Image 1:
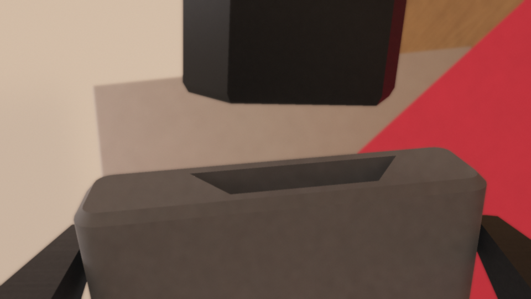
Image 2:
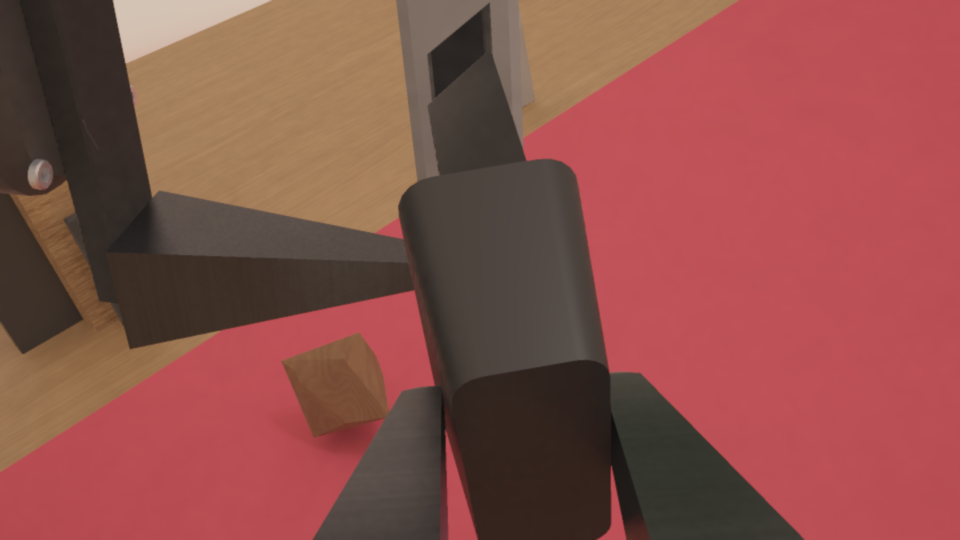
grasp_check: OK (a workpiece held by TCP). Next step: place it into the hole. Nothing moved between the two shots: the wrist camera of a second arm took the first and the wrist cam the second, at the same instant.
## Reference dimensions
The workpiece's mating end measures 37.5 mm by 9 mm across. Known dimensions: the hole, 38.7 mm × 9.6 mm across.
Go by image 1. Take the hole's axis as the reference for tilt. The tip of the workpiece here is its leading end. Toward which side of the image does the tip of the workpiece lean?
Left
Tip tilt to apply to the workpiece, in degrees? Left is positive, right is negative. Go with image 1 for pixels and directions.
-5°
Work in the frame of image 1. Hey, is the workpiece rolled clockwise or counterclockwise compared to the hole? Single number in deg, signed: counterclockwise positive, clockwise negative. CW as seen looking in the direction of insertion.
3
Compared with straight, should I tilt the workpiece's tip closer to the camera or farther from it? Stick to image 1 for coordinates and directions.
Farther from the camera.
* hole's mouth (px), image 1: (300, 175)
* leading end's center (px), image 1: (298, 99)
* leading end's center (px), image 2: (470, 171)
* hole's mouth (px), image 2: (465, 129)
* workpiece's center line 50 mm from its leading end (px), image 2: (536, 459)
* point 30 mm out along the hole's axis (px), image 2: (477, 233)
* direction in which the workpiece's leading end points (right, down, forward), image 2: [-0.13, -0.64, 0.76]
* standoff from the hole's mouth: 13.8 mm
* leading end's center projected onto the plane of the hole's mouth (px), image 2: (465, 129)
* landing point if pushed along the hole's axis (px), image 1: (299, 175)
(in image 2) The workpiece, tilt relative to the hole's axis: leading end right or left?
left
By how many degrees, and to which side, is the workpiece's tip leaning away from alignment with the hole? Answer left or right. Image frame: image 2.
4 degrees, left
